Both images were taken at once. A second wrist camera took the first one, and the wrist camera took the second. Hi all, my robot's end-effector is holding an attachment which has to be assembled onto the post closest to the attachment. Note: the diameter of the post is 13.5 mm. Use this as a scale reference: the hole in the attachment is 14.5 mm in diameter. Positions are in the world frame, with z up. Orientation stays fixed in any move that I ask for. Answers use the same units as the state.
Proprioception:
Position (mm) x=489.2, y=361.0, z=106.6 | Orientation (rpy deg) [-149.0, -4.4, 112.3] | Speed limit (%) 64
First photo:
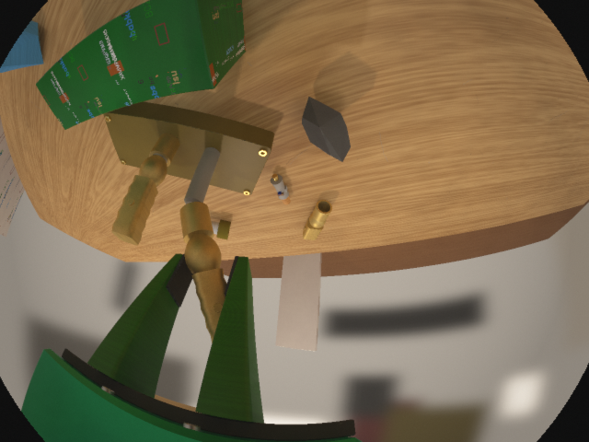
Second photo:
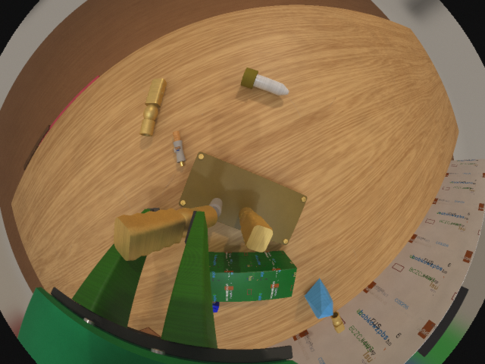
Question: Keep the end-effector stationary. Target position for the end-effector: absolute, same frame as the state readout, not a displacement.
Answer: x=489.2, y=361.0, z=106.6
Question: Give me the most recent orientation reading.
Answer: [-149.0, -4.4, 112.3]
